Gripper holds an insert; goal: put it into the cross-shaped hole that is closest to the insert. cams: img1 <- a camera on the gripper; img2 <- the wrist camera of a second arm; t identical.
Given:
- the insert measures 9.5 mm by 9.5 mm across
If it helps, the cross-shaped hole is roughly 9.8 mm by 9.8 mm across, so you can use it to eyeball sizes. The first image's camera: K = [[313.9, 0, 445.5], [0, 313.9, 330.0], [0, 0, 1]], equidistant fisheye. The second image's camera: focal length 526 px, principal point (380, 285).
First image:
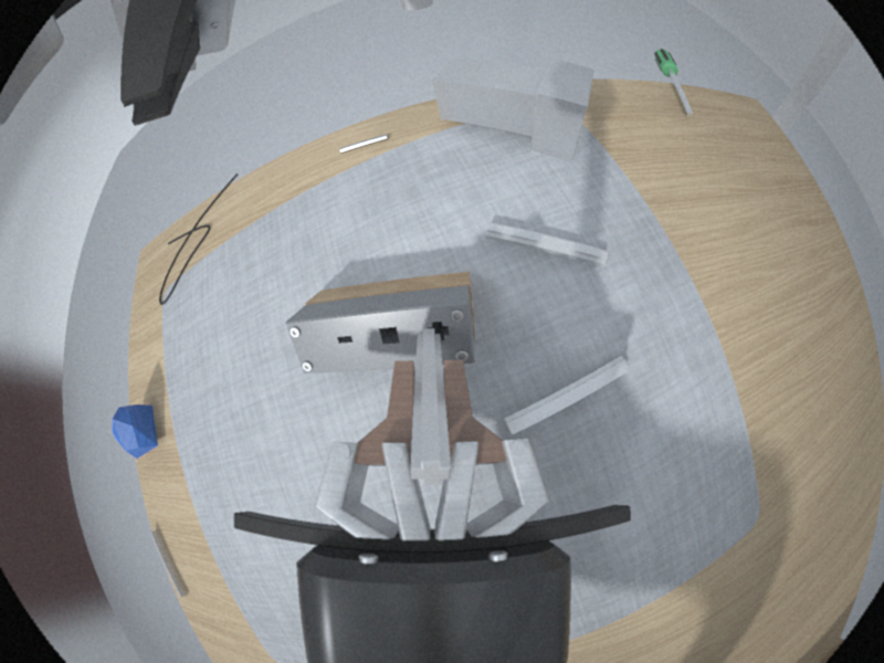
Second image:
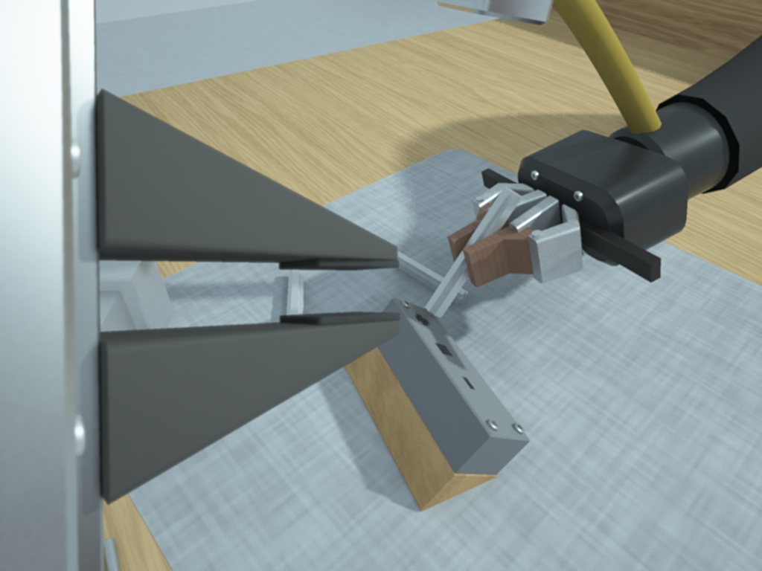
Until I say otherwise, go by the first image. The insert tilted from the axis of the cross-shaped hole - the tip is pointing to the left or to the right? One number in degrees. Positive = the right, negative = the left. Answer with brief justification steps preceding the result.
Tip at (428, 338)
50 mm back along its center line: (429, 414)
If it were straight, that would be at (409, 415)
The difference has a component of 19.3 px to the right
At about 3.37 px/mm, that's 19.3 / 3.37 = 5.7 mm
Its tail end leans asin(5.7 / 50) = 7° that way, so its tip points to the left
Answer: -7
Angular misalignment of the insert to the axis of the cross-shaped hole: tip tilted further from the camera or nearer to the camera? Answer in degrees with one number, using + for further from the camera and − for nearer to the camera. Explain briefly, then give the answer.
Tip at (428, 338)
50 mm back along its center line: (429, 414)
If it were straight, that would be at (409, 415)
The difference has a component of 4.6 px nearer to the camera
At about 2.46 px/mm, that's 4.6 / 2.46 = 1.9 mm
Its tail end leans asin(1.9 / 50) = 2° that way, so its tip points further from the camera
Answer: 2
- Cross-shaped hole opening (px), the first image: (438, 331)
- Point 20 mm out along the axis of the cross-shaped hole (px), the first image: (433, 353)
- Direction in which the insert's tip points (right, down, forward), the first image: [-0.05, -0.43, 0.90]
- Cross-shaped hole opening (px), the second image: (422, 319)
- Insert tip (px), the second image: (432, 312)
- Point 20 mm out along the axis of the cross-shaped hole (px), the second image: (445, 291)
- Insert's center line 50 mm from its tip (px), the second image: (487, 231)
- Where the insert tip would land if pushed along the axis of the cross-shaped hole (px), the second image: (424, 323)
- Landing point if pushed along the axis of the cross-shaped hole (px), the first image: (430, 330)
